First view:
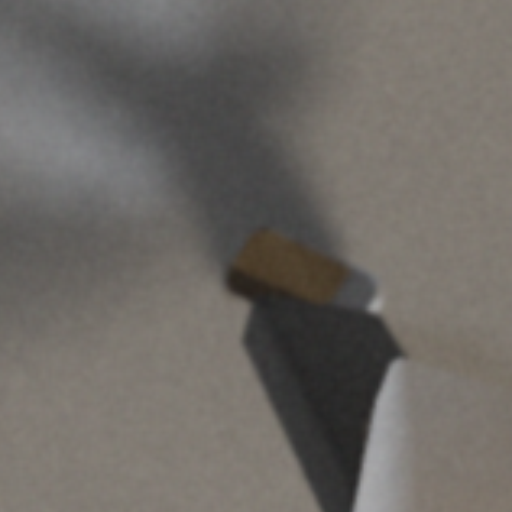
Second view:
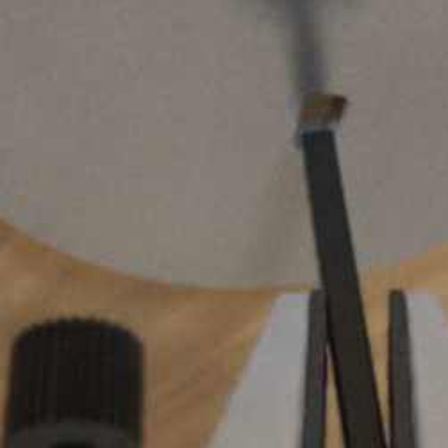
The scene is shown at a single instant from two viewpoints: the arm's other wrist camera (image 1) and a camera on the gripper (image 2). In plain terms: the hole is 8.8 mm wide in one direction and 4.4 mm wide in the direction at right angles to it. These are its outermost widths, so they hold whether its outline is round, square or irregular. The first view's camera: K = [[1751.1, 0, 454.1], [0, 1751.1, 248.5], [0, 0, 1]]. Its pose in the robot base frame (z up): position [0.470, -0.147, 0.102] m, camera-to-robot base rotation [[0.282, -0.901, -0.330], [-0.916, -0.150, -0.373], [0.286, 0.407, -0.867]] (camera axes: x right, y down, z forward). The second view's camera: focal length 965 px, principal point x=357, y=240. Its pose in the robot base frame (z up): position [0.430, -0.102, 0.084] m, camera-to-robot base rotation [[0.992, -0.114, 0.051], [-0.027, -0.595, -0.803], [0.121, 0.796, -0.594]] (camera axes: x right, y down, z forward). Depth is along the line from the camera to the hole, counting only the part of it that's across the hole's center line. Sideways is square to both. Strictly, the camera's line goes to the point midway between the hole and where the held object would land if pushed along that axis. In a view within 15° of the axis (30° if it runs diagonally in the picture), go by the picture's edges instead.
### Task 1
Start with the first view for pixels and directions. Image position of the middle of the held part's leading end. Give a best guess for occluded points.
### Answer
x=310, y=326

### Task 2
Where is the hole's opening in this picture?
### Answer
x=304, y=288

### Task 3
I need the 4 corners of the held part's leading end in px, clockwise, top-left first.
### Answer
x=258, y=297, x=373, y=315, x=360, y=354, x=247, y=338

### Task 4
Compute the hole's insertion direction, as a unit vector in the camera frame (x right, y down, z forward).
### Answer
[-0.29, -0.41, 0.87]

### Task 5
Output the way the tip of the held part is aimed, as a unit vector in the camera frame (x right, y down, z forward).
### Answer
[-0.31, -0.39, 0.87]

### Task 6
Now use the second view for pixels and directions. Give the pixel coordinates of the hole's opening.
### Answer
x=319, y=126

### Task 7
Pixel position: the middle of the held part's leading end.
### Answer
x=318, y=152

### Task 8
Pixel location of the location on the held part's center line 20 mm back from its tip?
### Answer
x=343, y=316

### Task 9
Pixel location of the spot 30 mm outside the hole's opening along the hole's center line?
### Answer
x=352, y=373

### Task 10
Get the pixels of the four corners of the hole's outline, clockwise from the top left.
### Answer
x=307, y=94, x=349, y=98, x=330, y=155, x=291, y=152

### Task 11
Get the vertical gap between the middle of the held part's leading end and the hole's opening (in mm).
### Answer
4.1

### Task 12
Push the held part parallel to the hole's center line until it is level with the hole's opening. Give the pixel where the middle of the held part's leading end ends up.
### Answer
x=314, y=123

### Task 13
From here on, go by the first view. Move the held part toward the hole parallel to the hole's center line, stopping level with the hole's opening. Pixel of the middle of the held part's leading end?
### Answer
x=295, y=295

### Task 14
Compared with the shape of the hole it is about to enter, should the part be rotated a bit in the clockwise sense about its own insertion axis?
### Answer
Yes

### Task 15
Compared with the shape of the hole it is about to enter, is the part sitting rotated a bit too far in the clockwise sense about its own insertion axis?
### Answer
No

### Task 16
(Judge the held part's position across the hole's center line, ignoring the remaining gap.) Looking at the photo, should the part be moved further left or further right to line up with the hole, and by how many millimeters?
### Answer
Further right, 0.6 mm

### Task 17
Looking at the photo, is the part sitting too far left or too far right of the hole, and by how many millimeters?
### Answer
Too far left, 0.6 mm

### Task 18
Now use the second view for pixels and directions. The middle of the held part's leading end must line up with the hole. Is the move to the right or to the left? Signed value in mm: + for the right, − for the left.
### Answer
0.5
